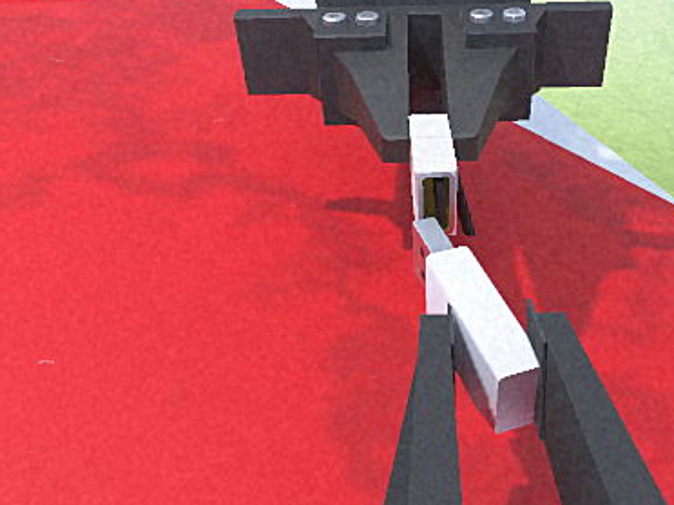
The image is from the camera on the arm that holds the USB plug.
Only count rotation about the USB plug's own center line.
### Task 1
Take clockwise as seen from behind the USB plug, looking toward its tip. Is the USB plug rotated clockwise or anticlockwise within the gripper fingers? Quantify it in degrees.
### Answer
0°
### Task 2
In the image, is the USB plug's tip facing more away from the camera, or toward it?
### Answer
Away
